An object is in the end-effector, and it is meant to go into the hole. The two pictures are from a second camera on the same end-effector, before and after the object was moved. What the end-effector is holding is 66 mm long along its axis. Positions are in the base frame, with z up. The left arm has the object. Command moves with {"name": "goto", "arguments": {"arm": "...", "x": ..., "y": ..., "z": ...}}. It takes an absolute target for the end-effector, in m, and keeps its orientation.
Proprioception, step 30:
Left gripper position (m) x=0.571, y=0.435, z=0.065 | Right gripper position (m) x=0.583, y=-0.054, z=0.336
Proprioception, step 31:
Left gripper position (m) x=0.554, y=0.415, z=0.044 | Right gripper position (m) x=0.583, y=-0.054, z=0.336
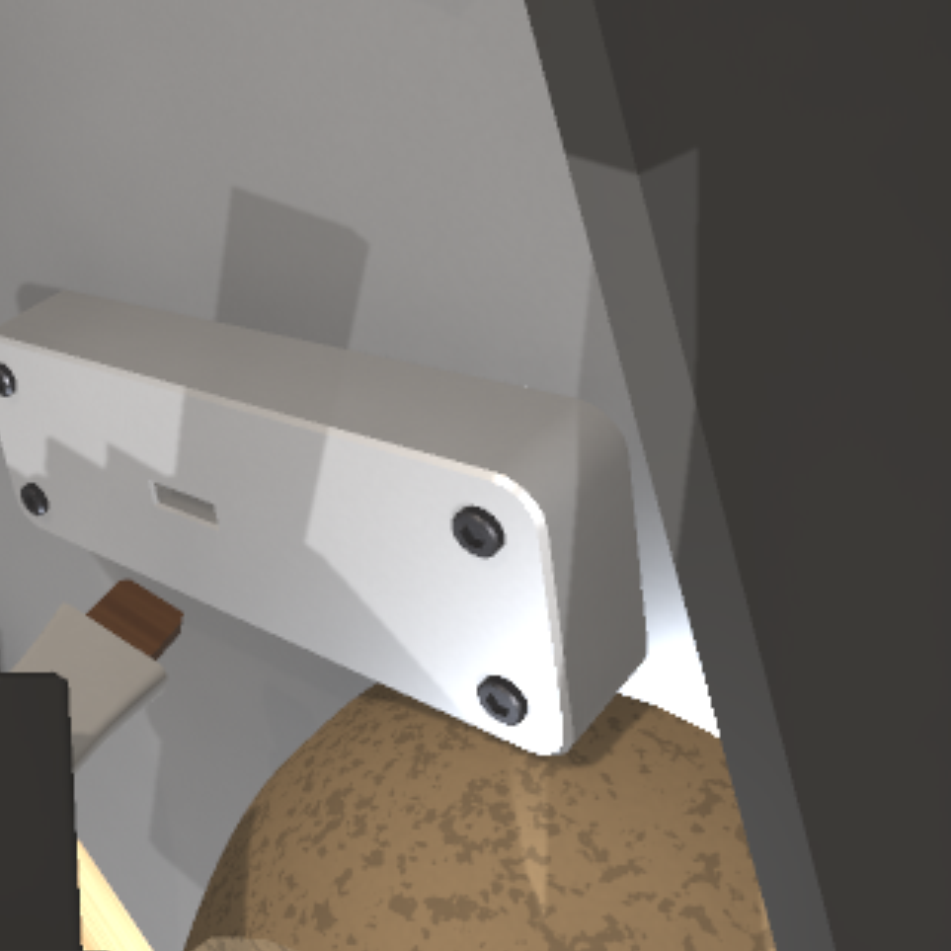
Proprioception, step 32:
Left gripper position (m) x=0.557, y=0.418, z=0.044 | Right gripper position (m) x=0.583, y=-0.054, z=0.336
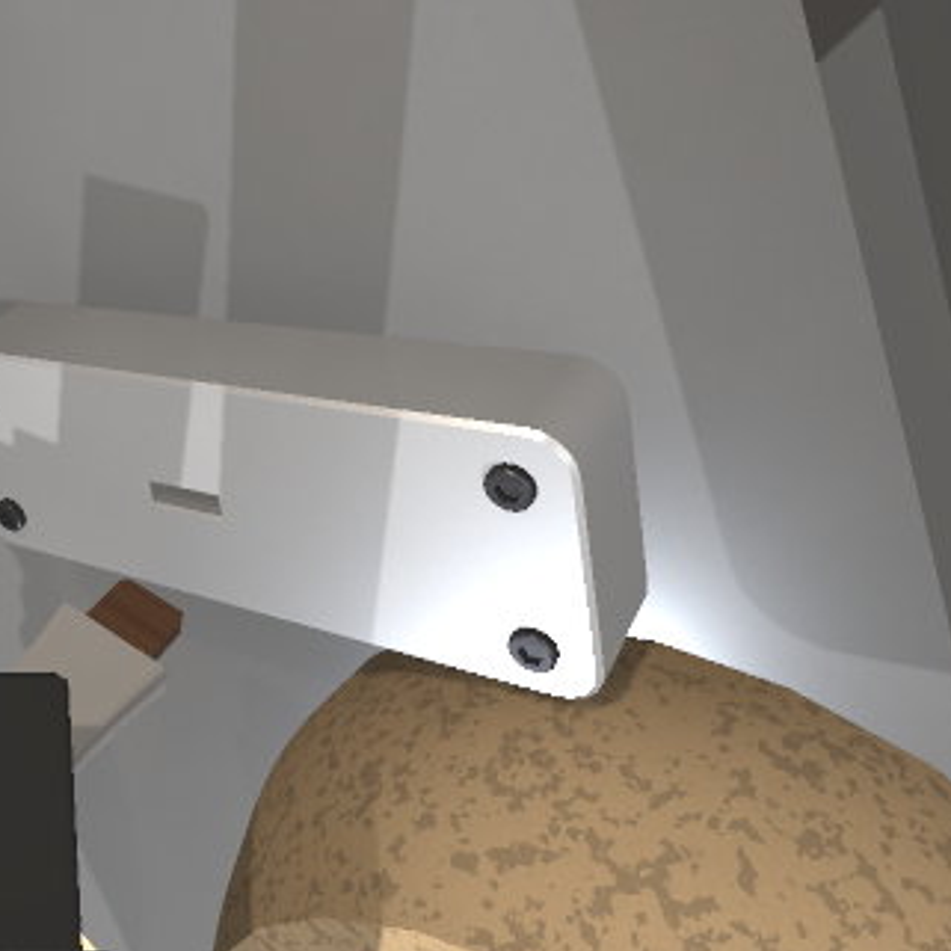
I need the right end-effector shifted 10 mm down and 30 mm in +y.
{"name": "goto", "arguments": {"arm": "right", "x": 0.583, "y": -0.024, "z": 0.326}}
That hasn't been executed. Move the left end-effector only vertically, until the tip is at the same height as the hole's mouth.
{"name": "goto", "arguments": {"arm": "left", "x": 0.557, "y": 0.418, "z": 0.041}}
